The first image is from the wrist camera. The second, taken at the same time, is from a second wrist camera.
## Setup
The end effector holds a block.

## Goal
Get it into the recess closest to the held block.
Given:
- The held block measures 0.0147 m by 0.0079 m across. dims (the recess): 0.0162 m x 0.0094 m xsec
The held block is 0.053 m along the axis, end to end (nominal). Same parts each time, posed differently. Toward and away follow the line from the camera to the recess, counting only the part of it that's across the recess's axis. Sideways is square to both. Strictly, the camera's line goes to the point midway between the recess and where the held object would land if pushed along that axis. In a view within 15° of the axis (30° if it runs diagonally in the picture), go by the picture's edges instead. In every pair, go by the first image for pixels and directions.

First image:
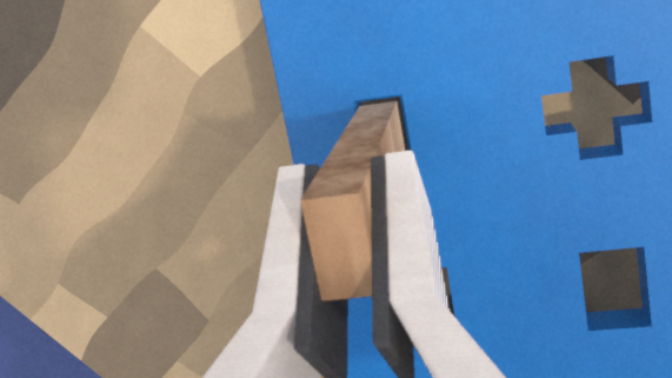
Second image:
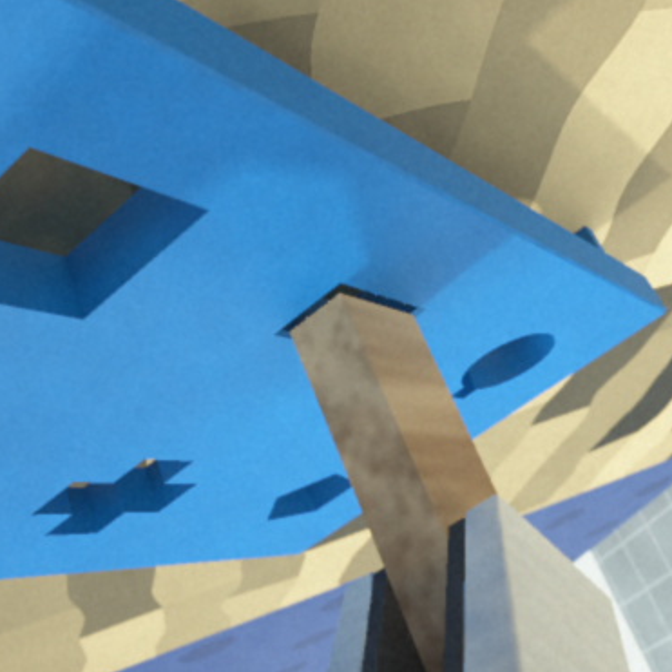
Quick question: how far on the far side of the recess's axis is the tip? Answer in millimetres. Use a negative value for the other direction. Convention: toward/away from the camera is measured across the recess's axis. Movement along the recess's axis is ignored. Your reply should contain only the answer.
0.0
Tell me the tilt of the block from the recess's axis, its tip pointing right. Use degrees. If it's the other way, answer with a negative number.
0
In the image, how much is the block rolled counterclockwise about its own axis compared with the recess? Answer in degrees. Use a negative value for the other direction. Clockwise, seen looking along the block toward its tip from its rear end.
0
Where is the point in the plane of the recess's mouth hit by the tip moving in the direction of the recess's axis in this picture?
(384, 136)
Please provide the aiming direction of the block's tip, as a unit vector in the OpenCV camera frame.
[0.15, -0.23, 0.96]

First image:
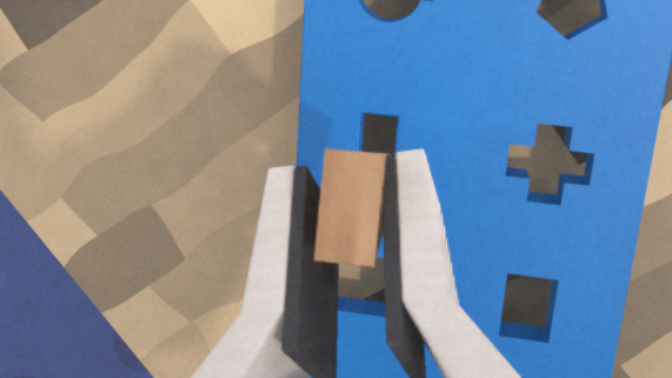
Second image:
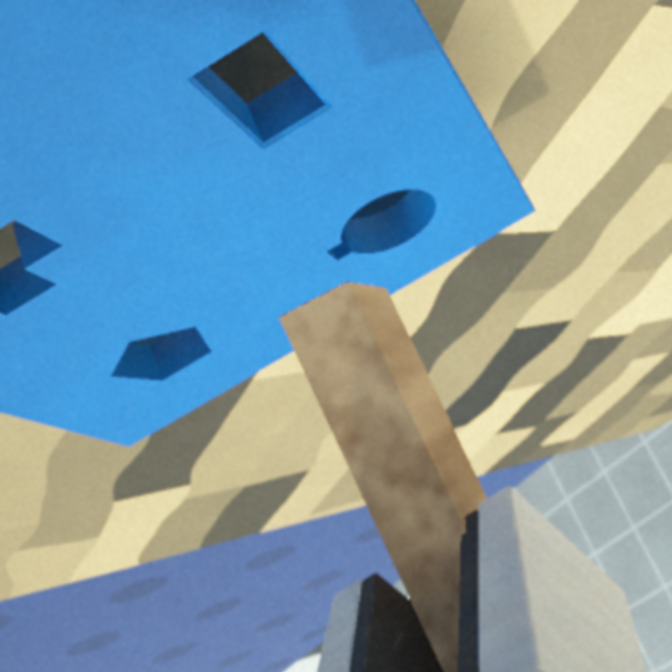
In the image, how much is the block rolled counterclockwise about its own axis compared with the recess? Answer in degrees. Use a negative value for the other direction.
+1
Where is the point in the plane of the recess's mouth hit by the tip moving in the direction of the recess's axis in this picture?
(384, 146)
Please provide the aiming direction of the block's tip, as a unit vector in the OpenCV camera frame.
[0.07, 0.08, 0.99]
